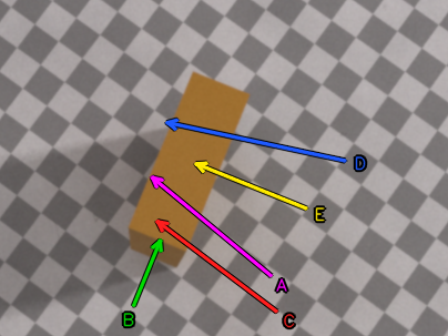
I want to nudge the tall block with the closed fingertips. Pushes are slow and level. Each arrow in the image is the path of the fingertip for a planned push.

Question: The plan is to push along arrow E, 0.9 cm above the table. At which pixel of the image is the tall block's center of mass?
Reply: (183, 180)

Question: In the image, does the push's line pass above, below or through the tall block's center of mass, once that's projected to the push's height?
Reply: Above it

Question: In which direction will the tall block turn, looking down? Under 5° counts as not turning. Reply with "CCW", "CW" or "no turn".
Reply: CCW
